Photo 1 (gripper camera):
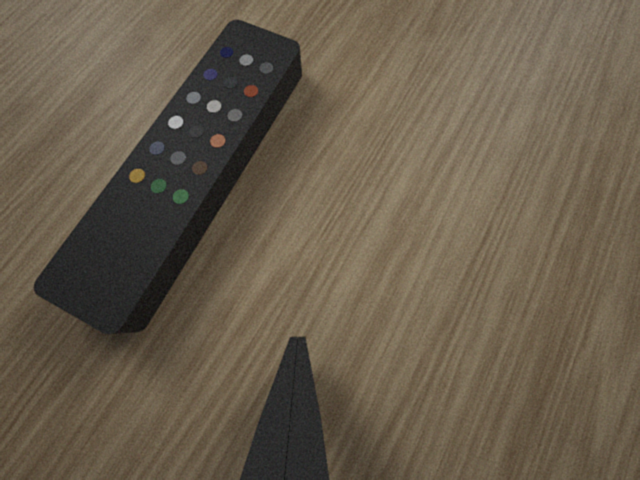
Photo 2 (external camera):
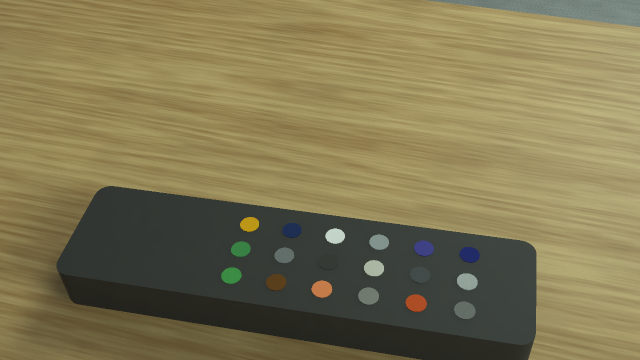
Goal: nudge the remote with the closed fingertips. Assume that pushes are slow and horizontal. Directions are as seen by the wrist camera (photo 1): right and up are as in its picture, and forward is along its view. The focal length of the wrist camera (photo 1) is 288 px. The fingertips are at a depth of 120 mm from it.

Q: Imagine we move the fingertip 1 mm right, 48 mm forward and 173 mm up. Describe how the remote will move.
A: It slides along with almost no turn.

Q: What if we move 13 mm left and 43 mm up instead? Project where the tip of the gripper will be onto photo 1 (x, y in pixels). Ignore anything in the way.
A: (267, 249)
